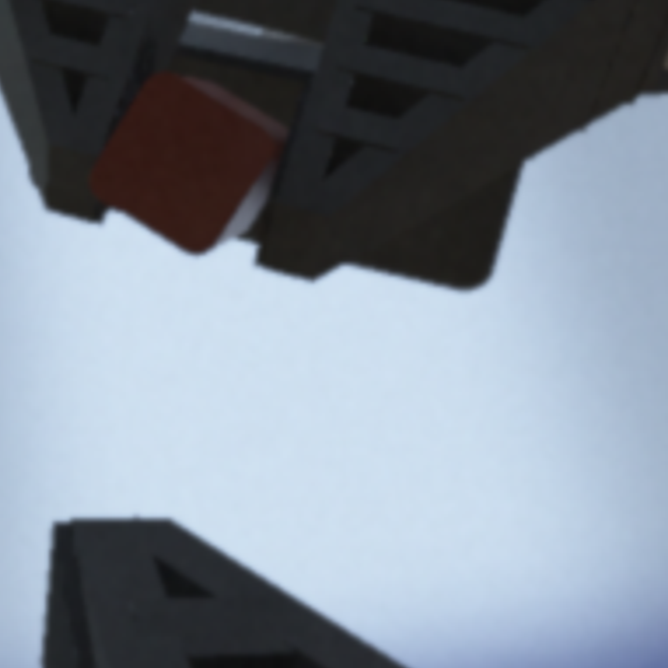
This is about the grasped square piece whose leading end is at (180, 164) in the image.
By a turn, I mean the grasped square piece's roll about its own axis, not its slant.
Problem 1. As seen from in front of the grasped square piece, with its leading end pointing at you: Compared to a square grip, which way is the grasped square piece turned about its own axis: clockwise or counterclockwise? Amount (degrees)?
clockwise, 17°
